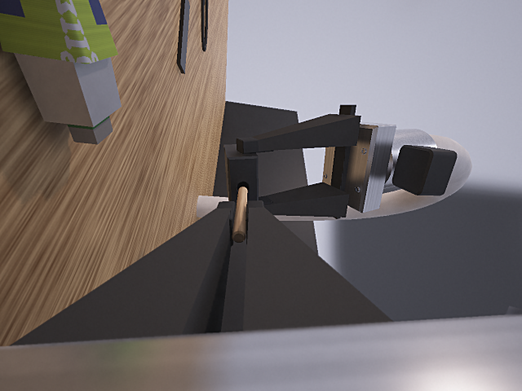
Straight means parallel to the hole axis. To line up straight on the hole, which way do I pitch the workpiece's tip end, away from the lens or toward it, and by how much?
Toward the lens, 3.2°
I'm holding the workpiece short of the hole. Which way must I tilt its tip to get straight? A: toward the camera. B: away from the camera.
A
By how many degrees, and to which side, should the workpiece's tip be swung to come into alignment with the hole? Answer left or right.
7.8 degrees, left
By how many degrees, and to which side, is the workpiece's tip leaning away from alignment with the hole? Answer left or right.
7.8 degrees, right
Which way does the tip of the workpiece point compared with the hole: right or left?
Right
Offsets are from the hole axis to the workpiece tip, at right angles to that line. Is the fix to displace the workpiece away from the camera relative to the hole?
No
